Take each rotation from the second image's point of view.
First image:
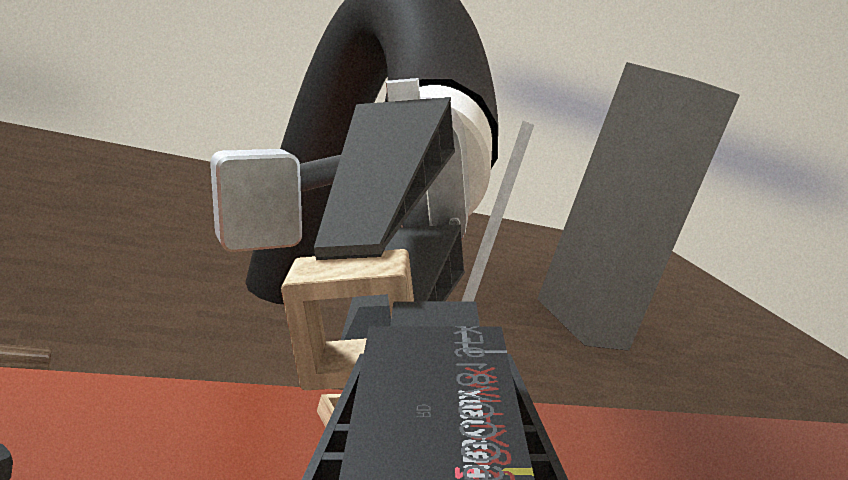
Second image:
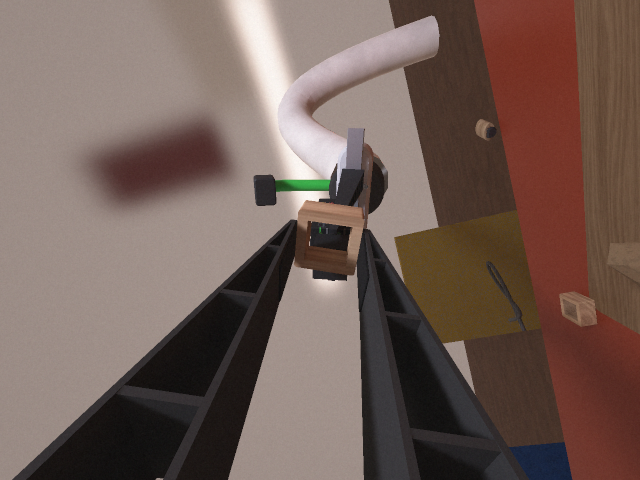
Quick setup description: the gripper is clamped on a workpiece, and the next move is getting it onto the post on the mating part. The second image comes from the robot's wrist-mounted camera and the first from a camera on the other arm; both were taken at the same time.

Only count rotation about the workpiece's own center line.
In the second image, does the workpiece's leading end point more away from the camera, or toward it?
Away
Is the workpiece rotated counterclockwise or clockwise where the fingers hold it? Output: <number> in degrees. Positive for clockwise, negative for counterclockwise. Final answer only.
0
